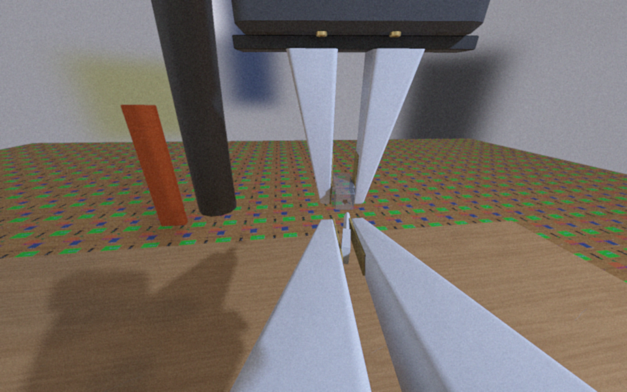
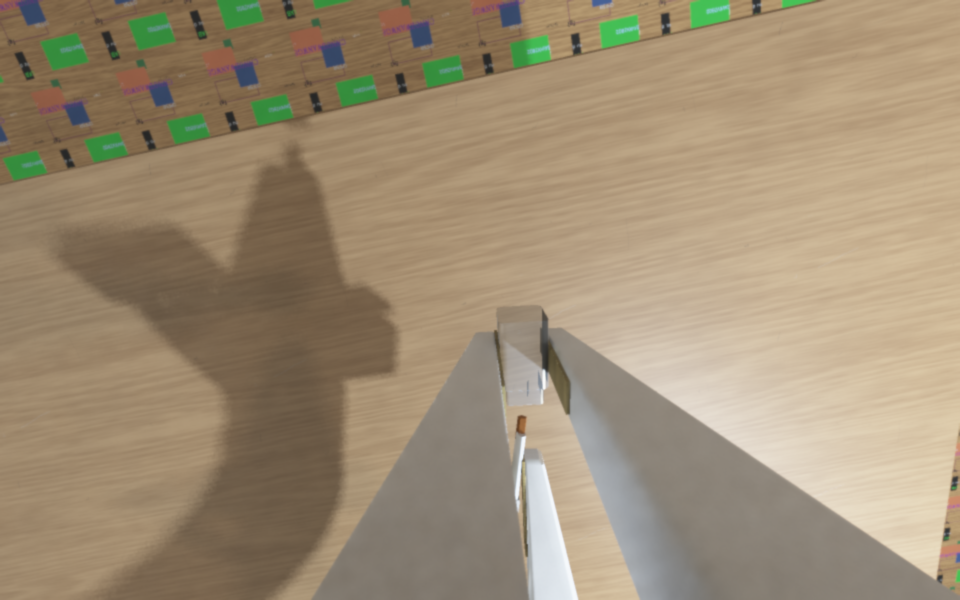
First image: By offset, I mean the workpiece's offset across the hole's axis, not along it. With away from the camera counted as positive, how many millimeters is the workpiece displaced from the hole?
3 mm
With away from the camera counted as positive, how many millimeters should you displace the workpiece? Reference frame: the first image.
-3 mm
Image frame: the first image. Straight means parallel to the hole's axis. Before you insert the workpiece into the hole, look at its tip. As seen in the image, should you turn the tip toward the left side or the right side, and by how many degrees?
The left side, 5 degrees
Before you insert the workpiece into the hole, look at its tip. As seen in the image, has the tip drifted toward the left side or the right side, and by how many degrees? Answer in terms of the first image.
The right side, 5 degrees
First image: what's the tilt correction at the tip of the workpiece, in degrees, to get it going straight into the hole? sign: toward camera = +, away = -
+17°
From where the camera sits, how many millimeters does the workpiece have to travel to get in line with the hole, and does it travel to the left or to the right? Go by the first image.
1 mm, to the right
